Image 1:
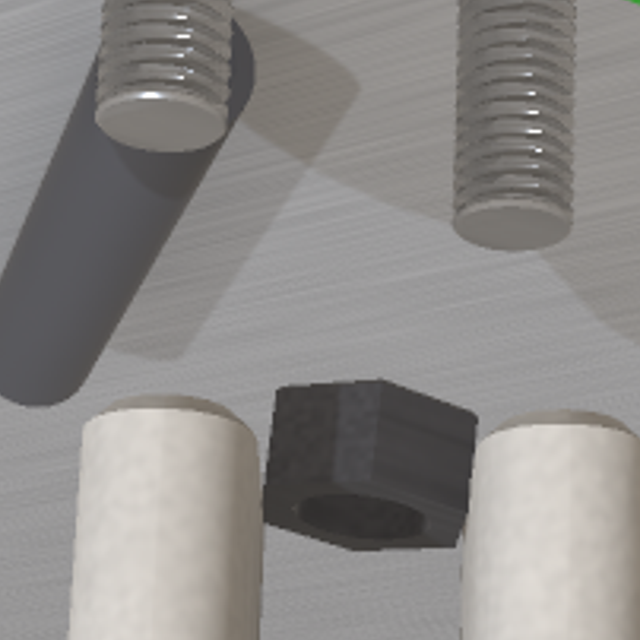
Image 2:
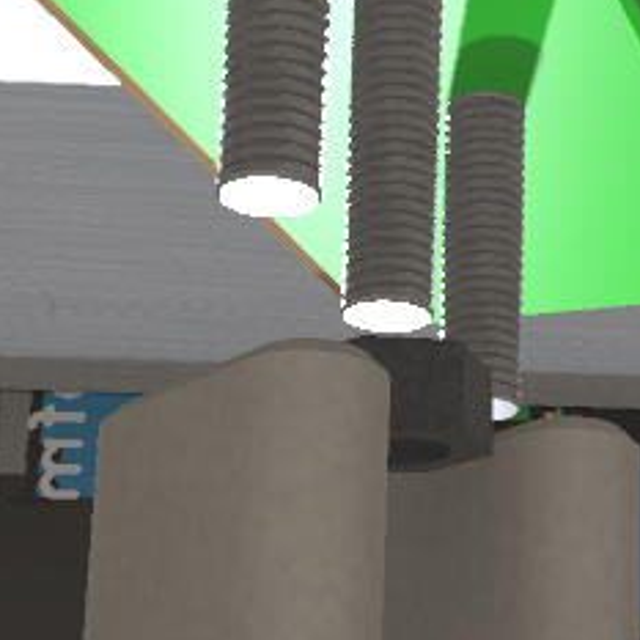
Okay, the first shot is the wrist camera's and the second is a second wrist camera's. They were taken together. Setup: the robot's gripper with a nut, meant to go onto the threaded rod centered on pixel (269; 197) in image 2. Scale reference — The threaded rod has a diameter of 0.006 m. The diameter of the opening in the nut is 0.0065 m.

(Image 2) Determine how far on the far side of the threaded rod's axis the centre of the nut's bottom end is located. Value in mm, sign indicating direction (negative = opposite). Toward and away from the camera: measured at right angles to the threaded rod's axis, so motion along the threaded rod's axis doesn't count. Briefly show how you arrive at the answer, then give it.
Image 2: leading end at [392, 360], threaded rod at [269, 197]
Image 1: leading end at [373, 417], threaded rod at [512, 229]
Let g be the gap along the axis, d the offset away from image 2's camera, and s the offset to the right in image 2
s ≈ 7.1 mm
In image 2 it looks 8.3 mm out along the axis: 0.92 g + 0.4 d - 0.01 s = 8.3
In image 1 it looks 9.1 mm out along the axis: 0.92 g - 0.33 d + 0.21 s = 9.1
Solving: g = 8.6 mm, d = 1.0 mm
Final answer: 1.0

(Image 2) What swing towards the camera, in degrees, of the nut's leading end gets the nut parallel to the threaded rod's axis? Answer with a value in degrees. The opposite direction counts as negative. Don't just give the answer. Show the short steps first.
If it were straight, the nut would be seen about 71° from end-on
It's seen about 75° from end-on
Its back end leans 75 - 71 = 4° away from the camera, so its leading end points towards the camera
Final answer: -4

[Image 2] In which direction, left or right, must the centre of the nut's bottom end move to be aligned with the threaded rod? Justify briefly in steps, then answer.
Leading end at [392, 360], threaded rod at [269, 197]
Gap along the axis ≈ 8.6 mm
Pushed straight on, it lands at [397, 211]
Its miss has a component of 128.9 px right
Scale that way ≈ 18.28 px/mm
Offset = 128.9 / 18.28 = 7.1 mm
Final answer: Left
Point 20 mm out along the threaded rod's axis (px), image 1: [504, 634]
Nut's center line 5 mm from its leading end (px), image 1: [362, 515]
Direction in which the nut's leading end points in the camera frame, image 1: [0.10, -0.95, 0.30]
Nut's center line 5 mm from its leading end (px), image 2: [393, 450]
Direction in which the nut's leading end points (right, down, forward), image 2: [-0.01, -0.98, 0.20]
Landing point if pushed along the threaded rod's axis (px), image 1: [379, 250]
